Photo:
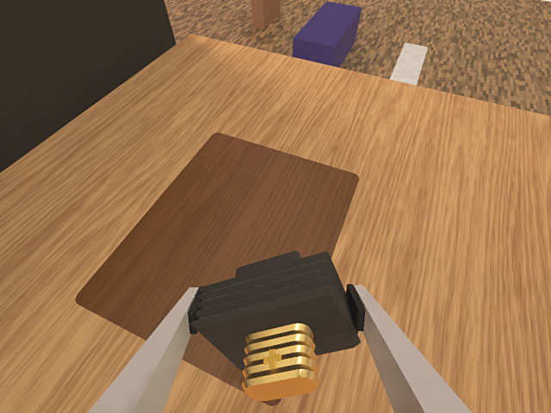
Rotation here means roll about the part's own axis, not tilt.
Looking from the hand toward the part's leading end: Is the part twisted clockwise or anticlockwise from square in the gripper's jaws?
anticlockwise

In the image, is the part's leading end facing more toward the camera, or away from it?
away

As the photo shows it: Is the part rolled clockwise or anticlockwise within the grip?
anticlockwise
